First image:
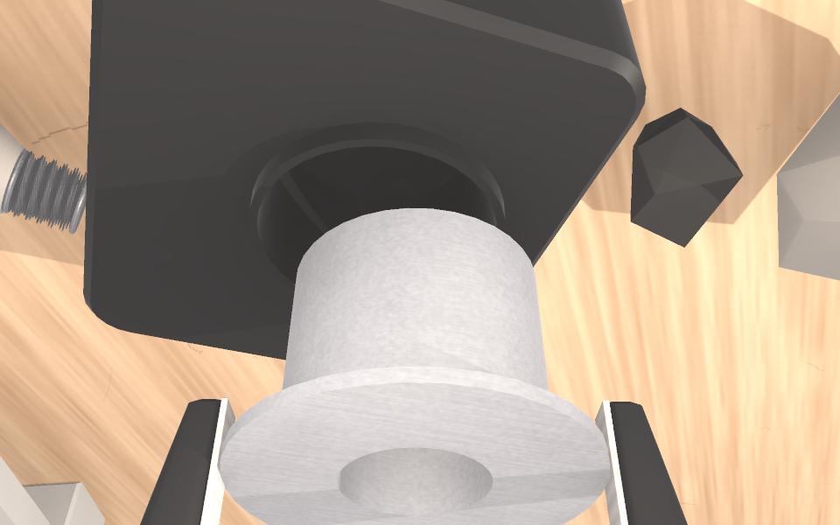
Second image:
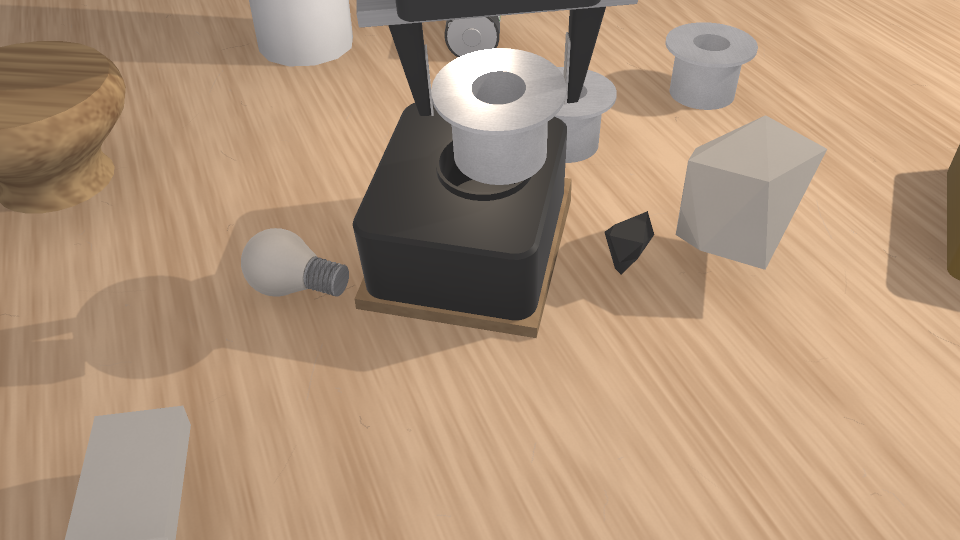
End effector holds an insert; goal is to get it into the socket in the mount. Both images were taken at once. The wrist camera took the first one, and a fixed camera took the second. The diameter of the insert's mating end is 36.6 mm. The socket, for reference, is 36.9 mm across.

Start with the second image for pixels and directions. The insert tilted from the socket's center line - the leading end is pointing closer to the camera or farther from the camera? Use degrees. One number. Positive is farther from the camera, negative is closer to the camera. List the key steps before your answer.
If it were straight, the insert would be seen about 49° from end-on
It's seen about 49° from end-on
Its rear end leans 49 - 49 = 0°
Final answer: 0
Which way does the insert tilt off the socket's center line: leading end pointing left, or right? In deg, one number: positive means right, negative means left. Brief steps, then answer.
Leading end at (500, 153)
30 mm back along its center line: (498, 90)
If it were straight, that would be at (498, 90)
The difference has a component of 0.0 px left
At about 2.73 px/mm, that's 0.0 / 2.73 = 0.0 mm
Its rear end leans asin(0.0 / 30) = 0° that way
Final answer: 0
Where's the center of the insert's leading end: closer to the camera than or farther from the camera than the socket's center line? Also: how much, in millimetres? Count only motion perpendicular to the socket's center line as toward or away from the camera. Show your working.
The second image: leading end at (500, 153), socket at (484, 160)
The first image: leading end at (415, 290), socket at (377, 236)
Let g be the gap along the axis, d the offset away from the second image's camera, and s the offset to the right in the second image
s ≈ 6.3 mm
In the second image it looks 2.7 mm out along the axis: 0.75 g + 0.66 d - 0.01 s = 2.7
In the first image it looks 8.1 mm out along the axis: 0.75 g - 0.67 d + 0.01 s = 8.1
Solving: g = 7.2 mm, d = -4.0 mm
Final answer: 4.0 mm closer
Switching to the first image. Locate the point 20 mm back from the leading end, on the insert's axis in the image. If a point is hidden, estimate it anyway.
(415, 405)
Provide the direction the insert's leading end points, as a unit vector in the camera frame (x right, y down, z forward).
[0.00, -0.77, 0.64]
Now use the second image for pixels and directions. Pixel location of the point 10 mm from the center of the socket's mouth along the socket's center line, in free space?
(483, 141)
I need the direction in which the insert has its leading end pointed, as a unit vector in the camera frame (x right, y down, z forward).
[0.04, 0.66, 0.75]
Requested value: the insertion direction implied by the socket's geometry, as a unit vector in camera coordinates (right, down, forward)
[0.04, 0.66, 0.75]
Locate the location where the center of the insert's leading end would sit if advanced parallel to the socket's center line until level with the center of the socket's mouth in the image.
(500, 166)
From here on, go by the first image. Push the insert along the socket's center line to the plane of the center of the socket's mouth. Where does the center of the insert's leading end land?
(416, 255)
